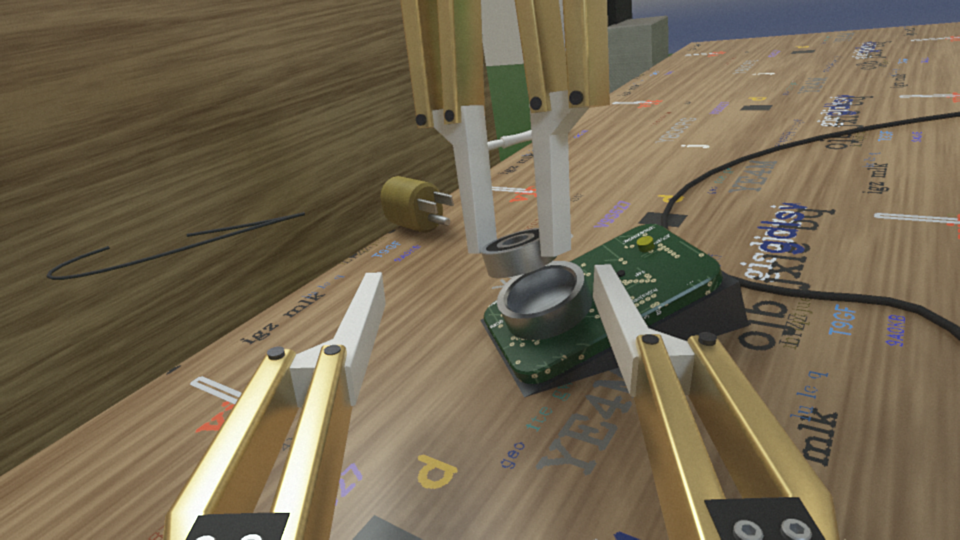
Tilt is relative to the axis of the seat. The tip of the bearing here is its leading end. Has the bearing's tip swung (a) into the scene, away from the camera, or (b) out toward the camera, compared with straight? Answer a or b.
b
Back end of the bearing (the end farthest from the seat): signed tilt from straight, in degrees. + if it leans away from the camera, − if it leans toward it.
14°
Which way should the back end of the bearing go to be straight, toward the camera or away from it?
Toward the camera, by 14°.
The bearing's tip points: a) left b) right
a
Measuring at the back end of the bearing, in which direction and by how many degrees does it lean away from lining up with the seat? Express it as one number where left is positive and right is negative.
-6°
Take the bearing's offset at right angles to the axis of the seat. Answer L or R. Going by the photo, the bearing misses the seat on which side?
L
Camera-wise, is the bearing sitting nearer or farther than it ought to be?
farther
